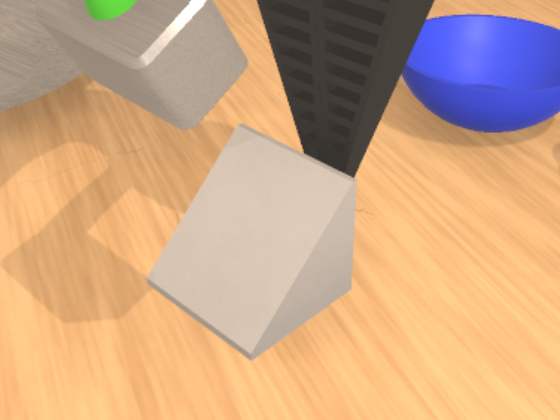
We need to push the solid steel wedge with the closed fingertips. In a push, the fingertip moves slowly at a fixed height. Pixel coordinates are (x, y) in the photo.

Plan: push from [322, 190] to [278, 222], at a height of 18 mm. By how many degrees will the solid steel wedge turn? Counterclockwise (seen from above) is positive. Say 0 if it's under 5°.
0
